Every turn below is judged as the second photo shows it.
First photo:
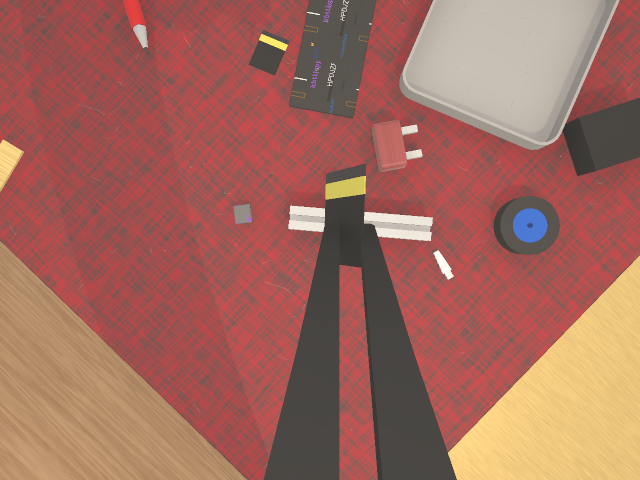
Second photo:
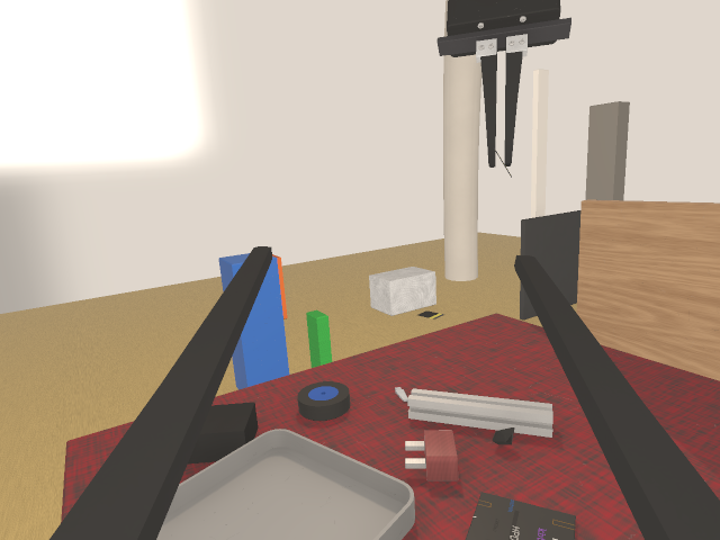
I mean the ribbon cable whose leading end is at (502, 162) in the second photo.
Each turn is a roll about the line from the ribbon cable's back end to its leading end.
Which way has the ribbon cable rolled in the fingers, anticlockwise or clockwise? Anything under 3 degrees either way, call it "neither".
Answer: anticlockwise
